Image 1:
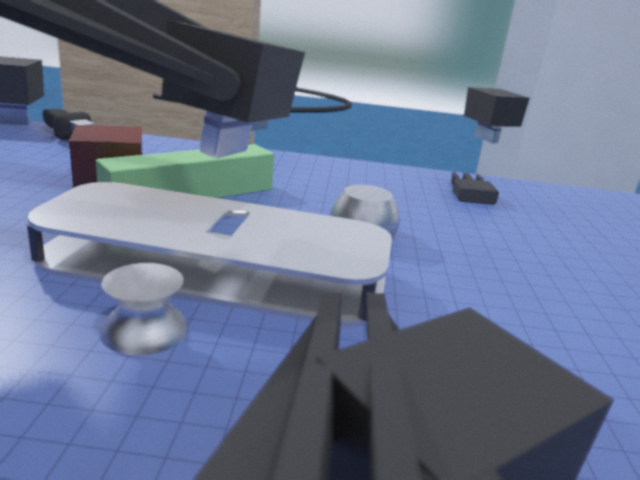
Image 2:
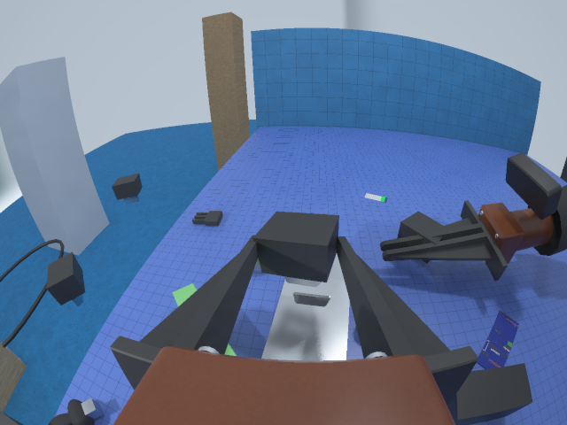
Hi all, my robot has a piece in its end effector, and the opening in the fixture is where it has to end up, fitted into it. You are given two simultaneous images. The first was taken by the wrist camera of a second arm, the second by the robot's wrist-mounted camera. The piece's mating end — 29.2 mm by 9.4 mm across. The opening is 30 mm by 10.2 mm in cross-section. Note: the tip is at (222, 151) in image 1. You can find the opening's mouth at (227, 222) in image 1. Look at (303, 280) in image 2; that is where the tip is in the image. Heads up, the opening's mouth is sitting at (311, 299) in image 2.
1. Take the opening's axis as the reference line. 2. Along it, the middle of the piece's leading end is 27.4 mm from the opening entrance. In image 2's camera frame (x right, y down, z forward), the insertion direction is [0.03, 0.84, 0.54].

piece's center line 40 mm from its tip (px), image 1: (240, 47)
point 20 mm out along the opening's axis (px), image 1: (229, 175)
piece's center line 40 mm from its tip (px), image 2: (298, 231)
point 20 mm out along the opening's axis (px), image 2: (312, 283)
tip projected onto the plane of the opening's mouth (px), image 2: (302, 303)
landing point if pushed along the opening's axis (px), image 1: (220, 215)
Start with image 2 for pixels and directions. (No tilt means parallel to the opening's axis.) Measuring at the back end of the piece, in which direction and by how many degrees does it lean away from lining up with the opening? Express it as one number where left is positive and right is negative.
+5.1°
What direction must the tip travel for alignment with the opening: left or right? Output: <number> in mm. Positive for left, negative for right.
-6.7
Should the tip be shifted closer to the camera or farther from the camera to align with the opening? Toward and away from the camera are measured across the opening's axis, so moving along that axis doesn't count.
farther
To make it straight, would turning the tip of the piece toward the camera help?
No
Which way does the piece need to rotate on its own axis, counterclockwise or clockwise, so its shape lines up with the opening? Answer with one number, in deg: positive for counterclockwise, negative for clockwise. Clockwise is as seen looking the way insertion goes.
8.1
